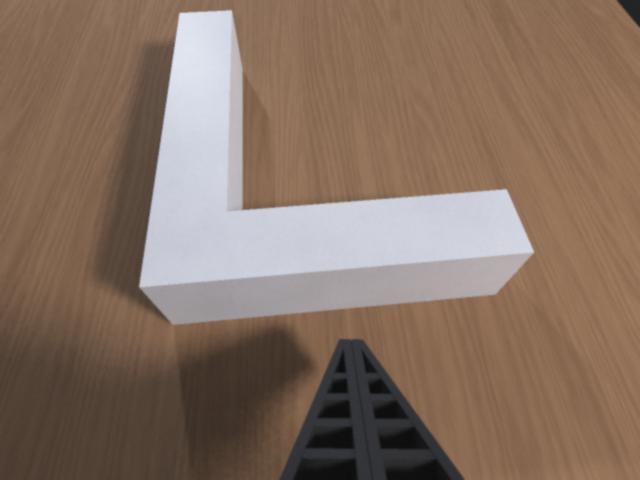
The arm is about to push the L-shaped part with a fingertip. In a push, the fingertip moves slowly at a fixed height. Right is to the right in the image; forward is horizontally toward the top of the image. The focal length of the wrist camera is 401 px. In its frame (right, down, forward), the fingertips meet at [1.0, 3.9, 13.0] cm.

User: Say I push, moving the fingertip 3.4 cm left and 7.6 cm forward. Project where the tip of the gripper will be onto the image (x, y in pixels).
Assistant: [262, 179]

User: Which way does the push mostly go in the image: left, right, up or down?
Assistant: up

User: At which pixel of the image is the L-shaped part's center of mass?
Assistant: [264, 183]

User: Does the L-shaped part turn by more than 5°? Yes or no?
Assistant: No

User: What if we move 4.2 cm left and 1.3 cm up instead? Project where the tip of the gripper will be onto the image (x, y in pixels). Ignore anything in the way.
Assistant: [212, 348]
